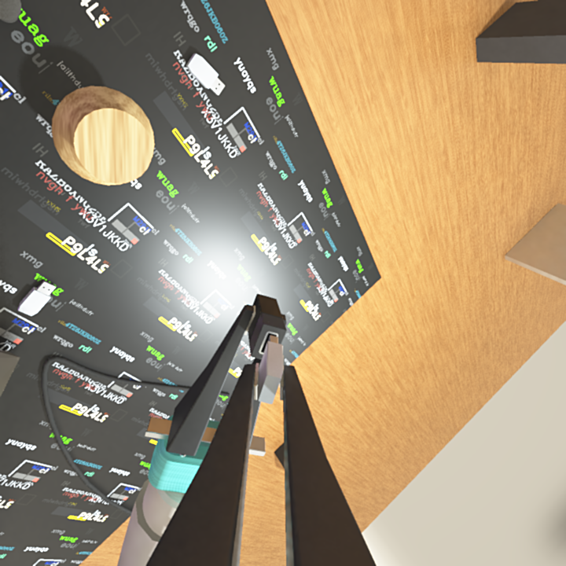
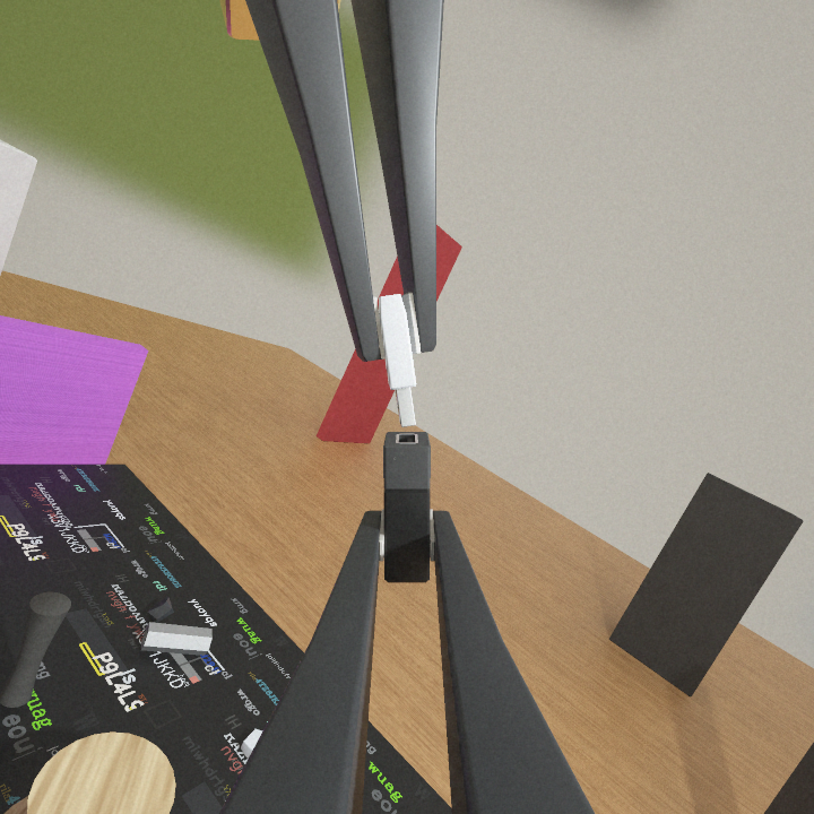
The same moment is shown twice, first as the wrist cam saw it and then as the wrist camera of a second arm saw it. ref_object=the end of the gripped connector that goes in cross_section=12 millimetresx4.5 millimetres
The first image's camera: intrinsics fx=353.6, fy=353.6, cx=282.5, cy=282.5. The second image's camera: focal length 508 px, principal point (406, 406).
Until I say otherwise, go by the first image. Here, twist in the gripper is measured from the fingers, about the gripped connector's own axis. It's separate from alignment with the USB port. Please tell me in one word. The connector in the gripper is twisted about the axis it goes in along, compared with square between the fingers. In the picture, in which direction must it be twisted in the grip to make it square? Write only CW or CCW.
CCW

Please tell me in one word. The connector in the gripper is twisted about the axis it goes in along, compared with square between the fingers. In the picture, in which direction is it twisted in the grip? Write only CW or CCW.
CW

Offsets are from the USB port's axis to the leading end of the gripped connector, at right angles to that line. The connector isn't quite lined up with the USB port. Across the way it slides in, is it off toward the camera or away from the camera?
toward

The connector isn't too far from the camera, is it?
No, it isn't.

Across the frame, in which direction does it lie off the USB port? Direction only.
right

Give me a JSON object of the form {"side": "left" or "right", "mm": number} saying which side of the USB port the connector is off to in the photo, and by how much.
{"side": "right", "mm": 0.9}

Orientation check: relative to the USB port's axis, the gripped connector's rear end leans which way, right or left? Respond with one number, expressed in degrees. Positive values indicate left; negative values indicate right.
6.9

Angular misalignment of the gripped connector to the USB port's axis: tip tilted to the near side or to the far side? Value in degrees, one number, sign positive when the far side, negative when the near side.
4.4

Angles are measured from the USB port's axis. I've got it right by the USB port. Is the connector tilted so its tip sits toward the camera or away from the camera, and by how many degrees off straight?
Tip away from the camera, 4.4°

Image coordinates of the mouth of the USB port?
(268, 343)

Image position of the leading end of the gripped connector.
(270, 345)

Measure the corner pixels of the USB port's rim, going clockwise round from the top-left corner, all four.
(268, 332), (277, 334), (269, 354), (260, 352)

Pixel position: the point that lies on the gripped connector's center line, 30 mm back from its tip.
(270, 377)

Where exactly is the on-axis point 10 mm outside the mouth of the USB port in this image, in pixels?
(270, 353)

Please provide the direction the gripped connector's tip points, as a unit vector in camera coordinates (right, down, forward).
[-0.02, -0.31, 0.95]

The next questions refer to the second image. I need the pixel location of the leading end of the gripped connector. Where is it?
(407, 423)

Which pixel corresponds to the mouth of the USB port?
(406, 438)

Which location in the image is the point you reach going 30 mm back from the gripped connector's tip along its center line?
(393, 328)

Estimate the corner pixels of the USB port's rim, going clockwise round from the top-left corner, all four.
(399, 434), (414, 434), (415, 442), (398, 442)

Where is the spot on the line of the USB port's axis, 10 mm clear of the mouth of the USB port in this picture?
(406, 407)

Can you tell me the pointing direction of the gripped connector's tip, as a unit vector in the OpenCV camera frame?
[0.14, 0.98, 0.14]

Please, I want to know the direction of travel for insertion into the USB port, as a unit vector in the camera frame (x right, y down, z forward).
[0.00, 0.99, 0.15]

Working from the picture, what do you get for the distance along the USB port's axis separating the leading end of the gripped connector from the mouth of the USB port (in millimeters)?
4.6 mm

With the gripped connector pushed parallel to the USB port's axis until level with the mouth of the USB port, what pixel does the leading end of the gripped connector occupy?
(407, 437)

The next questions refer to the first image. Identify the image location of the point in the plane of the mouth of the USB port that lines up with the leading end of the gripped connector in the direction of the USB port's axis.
(269, 341)

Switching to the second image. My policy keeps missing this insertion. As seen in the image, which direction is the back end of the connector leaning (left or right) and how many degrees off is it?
Left, 8.2 degrees
